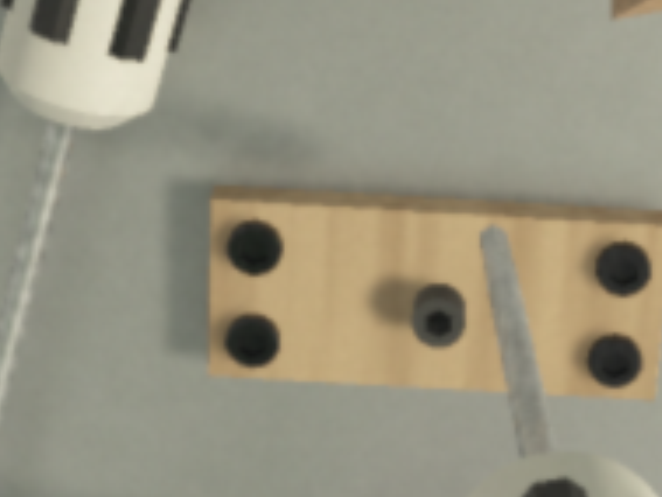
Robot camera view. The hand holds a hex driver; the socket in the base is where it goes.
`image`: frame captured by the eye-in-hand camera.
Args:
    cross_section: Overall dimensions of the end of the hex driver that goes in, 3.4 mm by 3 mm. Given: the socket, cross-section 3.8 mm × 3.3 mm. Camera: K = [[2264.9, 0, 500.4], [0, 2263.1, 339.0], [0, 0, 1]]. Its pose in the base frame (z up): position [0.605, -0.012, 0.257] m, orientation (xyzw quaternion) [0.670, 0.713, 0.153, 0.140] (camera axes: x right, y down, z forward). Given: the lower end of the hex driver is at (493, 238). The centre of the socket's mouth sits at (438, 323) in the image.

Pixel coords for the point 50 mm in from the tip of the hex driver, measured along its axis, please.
(530, 415)
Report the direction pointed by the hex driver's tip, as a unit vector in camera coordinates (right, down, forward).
[-0.07, -0.37, 0.93]
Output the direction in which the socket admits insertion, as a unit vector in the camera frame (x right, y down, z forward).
[-0.01, -0.41, 0.91]
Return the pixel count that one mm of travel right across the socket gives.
8.4
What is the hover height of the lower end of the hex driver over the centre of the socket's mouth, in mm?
10 mm
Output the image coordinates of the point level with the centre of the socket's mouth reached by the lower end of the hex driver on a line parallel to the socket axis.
(493, 205)
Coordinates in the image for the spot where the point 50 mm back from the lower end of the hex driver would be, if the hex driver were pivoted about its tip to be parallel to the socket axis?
(494, 436)
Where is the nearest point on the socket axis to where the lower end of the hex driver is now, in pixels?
(436, 359)
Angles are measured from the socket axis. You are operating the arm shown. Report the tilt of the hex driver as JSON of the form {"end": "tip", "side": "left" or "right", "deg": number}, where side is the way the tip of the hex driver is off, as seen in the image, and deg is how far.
{"end": "tip", "side": "left", "deg": 3.7}
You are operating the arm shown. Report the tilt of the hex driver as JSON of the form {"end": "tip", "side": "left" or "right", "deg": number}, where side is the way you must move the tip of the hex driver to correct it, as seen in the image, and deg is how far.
{"end": "tip", "side": "right", "deg": 3.7}
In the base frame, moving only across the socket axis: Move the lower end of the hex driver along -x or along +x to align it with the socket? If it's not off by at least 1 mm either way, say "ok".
+x
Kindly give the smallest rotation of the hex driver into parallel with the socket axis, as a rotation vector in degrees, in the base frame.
[4, 3, 0]
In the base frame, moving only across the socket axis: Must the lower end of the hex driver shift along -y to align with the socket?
yes
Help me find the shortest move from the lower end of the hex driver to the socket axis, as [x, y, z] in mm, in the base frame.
[15.3, -5.5, 0.0]
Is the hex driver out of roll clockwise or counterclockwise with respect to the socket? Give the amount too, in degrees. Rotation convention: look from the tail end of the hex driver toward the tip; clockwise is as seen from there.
Hard to tell from this view: probably between 10.0 deg clockwise and 21.0 deg counterclockwise. I'd look again from closer, or from another side.
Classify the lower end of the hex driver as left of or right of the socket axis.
right
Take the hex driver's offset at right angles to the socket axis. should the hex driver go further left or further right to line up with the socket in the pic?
further left
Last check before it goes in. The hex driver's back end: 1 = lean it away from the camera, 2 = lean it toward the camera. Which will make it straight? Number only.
1
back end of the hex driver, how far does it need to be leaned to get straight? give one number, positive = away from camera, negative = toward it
+2.5°
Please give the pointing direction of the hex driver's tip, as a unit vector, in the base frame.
[0.05, -0.06, -1.00]
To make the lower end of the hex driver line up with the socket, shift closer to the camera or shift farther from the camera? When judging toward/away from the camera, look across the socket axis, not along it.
farther
